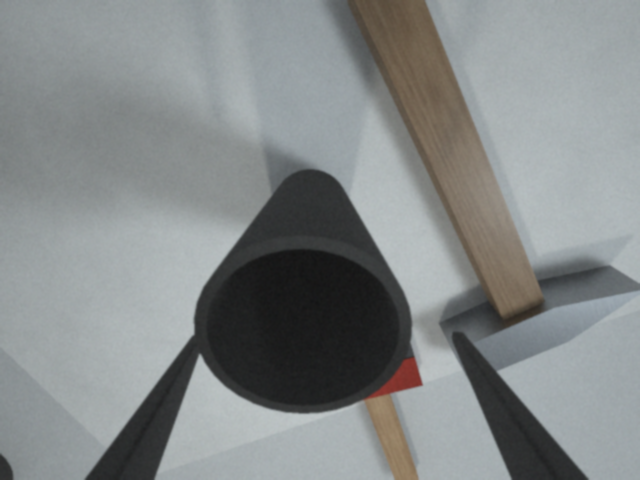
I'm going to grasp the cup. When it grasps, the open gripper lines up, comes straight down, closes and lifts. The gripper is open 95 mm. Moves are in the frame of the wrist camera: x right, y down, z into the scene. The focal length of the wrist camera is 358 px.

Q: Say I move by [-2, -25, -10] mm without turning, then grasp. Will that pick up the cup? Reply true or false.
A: true
